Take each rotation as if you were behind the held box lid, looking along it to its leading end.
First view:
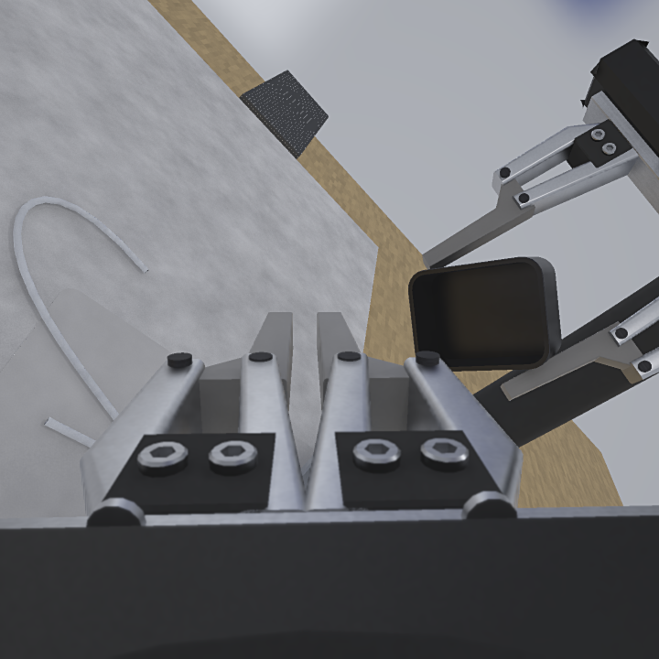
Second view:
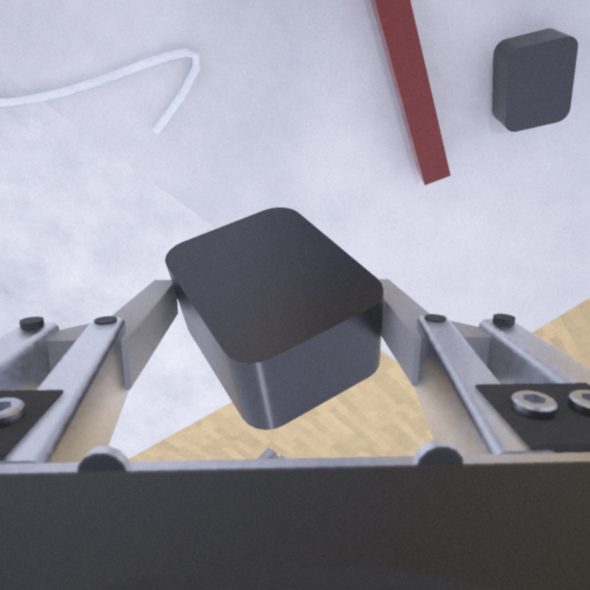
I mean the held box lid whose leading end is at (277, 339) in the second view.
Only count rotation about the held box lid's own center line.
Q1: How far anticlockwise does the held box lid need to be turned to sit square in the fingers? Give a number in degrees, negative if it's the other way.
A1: -28.8
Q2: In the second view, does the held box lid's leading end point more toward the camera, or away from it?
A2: Away
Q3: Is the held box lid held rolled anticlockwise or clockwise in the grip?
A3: Anticlockwise
